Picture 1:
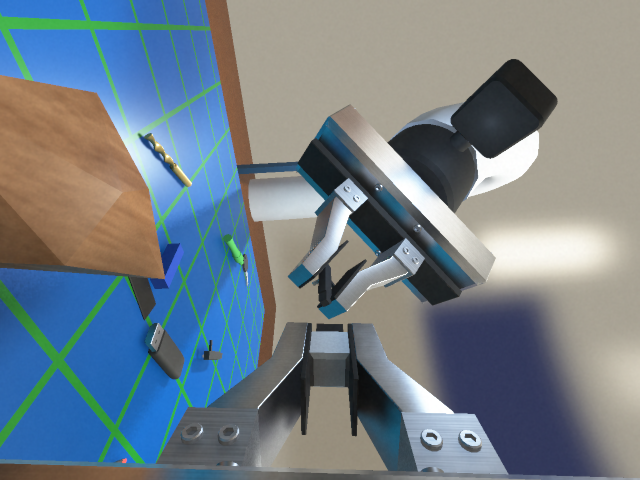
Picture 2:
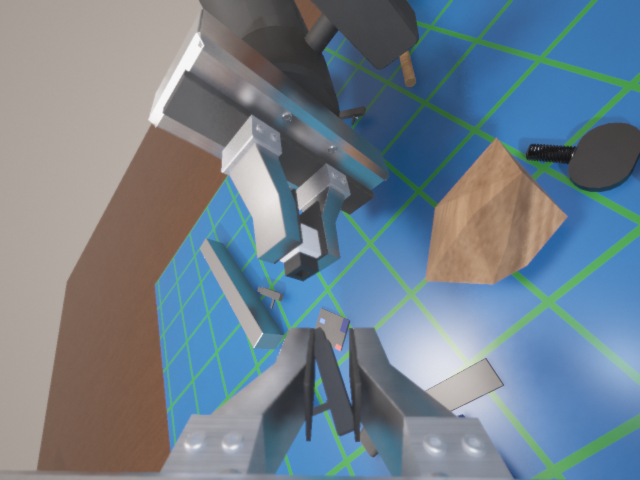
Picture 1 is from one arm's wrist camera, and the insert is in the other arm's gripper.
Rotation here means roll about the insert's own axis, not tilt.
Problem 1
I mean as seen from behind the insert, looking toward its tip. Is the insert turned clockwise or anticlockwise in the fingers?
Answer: Anticlockwise

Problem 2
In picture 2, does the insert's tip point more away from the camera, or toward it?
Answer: Away
